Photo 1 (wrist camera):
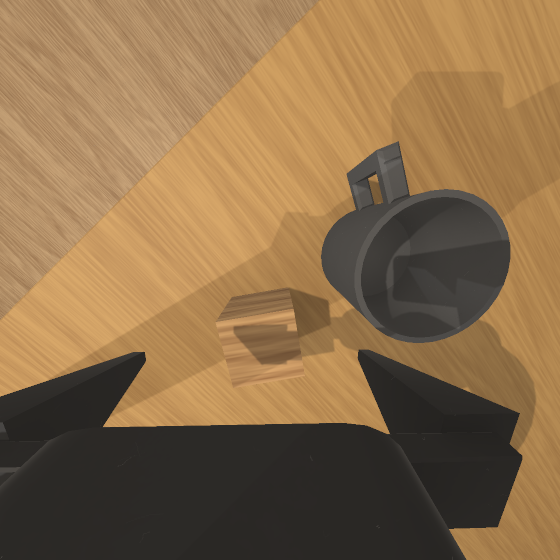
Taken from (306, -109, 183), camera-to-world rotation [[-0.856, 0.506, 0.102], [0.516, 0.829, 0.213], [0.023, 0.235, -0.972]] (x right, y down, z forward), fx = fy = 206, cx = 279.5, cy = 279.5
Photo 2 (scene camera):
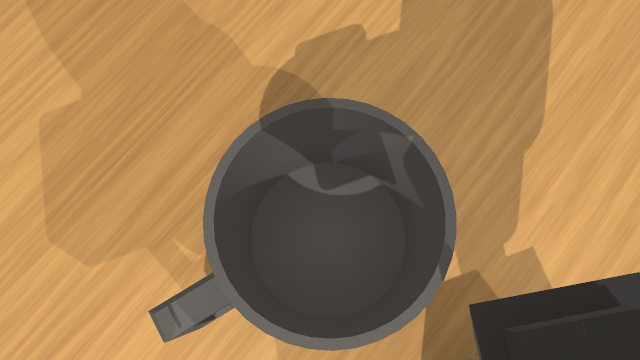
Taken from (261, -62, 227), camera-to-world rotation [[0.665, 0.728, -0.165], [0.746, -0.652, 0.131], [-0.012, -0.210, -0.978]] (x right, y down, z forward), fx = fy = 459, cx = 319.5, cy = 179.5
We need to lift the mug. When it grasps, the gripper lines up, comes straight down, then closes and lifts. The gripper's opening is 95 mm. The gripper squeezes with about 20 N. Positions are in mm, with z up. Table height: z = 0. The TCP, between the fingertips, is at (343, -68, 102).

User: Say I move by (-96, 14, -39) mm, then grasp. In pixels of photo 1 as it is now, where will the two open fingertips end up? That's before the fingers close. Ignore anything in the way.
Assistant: (328, 258) and (484, 258)

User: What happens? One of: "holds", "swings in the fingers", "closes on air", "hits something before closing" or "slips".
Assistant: holds
